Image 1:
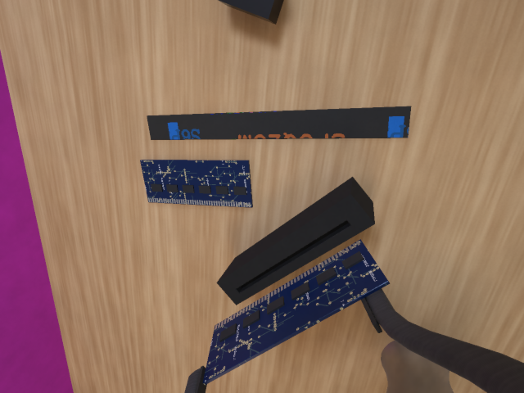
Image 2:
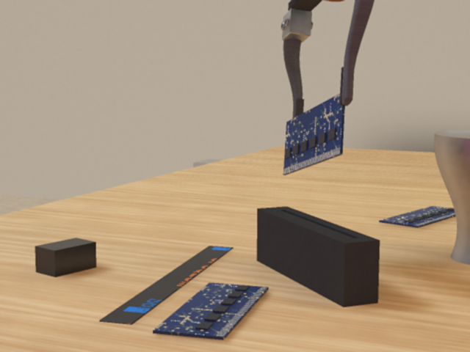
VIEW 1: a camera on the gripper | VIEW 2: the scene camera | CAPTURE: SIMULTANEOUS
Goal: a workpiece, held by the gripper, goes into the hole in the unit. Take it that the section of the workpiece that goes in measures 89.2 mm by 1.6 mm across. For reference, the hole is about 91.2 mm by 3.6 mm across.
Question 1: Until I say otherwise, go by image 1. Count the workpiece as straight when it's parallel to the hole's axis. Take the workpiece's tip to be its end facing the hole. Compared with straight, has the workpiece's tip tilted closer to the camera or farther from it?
Farther from the camera.
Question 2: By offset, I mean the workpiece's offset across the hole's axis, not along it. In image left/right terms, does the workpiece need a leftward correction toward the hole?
Yes
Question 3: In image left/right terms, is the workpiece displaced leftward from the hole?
No
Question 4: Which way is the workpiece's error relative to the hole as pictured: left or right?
Right
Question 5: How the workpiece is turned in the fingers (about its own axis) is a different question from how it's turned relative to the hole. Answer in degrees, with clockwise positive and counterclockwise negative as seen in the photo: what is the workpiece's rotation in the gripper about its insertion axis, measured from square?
-2.6°
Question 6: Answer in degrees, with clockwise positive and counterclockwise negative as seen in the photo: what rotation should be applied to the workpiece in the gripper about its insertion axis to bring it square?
+2.6°
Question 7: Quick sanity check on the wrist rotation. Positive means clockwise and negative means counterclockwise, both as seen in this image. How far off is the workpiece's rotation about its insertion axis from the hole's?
6.5°
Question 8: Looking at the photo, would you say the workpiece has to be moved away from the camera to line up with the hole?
Yes
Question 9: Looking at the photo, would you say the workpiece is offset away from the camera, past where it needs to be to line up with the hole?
No
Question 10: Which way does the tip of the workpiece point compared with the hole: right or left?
Left
